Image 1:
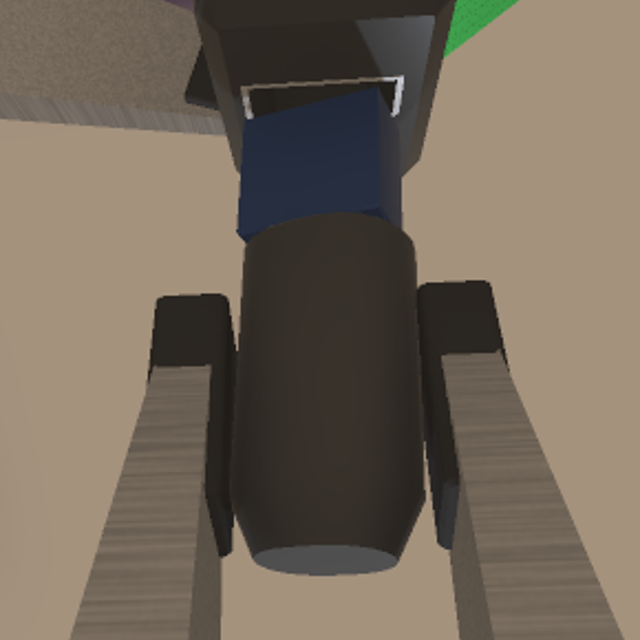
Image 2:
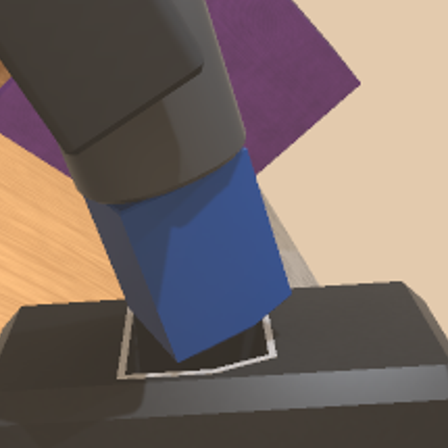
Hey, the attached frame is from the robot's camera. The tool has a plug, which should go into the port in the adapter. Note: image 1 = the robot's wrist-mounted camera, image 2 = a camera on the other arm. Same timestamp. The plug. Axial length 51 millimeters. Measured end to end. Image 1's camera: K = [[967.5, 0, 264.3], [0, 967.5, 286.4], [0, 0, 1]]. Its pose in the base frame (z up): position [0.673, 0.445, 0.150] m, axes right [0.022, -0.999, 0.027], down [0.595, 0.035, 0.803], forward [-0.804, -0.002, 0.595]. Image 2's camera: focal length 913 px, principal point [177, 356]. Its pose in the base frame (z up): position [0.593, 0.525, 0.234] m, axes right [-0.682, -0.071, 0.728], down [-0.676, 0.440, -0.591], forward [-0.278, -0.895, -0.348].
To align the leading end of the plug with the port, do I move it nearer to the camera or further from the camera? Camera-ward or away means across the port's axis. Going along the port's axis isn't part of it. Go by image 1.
Nearer
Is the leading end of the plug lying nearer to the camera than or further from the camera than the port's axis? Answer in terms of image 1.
Further
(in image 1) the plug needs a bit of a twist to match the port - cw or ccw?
cw
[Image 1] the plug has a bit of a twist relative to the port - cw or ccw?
ccw
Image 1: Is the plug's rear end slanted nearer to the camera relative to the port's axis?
Yes
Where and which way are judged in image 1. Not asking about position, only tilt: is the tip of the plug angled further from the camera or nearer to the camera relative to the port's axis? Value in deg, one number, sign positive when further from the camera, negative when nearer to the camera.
15
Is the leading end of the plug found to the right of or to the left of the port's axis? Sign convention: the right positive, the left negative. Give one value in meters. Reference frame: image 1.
0.0007
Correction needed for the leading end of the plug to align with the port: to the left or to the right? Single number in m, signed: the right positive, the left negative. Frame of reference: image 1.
-0.0007
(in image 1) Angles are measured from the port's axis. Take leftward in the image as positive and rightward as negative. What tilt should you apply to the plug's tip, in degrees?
3°
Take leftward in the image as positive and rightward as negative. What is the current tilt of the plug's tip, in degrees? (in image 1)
-3°
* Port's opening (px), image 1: [322, 110]
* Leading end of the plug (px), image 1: [330, 137]
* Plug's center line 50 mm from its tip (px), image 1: [325, 547]
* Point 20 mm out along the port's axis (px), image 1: [331, 269]
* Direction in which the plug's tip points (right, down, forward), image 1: [0.04, -0.87, 0.48]
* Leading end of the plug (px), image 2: [211, 307]
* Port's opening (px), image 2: [196, 334]
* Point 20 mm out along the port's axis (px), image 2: [183, 148]
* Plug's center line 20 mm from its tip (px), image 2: [147, 130]
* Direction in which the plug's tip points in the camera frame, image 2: [0.32, 0.83, 0.46]
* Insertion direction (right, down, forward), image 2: [0.07, 0.90, 0.43]
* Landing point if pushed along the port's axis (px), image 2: [212, 330]
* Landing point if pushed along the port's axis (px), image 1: [329, 116]
